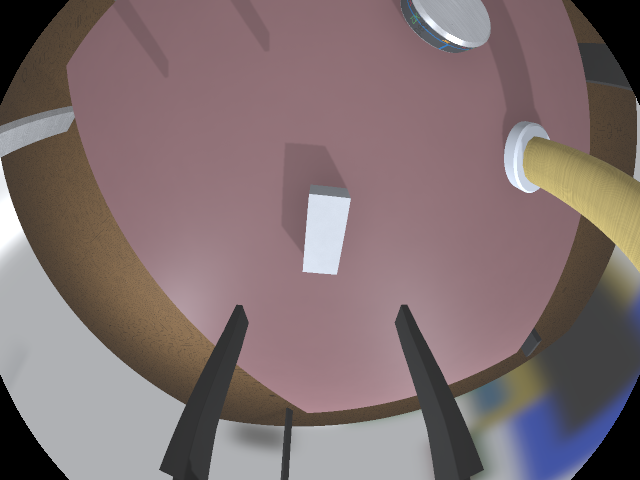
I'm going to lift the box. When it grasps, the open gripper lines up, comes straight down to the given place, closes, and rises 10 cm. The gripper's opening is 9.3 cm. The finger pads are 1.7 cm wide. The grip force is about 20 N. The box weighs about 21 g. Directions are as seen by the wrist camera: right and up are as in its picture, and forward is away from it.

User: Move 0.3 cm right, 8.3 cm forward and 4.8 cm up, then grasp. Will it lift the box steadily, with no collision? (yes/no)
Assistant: yes

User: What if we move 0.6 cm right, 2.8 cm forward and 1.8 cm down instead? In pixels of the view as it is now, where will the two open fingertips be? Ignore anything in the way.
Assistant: (267, 325) and (391, 324)

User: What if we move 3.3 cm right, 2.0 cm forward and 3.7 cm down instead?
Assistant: (302, 354) and (423, 346)

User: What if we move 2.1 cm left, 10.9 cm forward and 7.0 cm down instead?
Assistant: (263, 337) and (342, 339)

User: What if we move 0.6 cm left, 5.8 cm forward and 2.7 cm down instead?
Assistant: (262, 321) and (366, 321)

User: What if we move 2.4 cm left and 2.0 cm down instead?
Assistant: (215, 338) and (357, 345)

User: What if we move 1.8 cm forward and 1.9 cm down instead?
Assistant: (256, 331) and (387, 331)

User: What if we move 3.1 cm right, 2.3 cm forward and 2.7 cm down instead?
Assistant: (300, 340) and (421, 333)

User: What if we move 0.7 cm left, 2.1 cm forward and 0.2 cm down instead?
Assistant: (246, 306) and (378, 307)
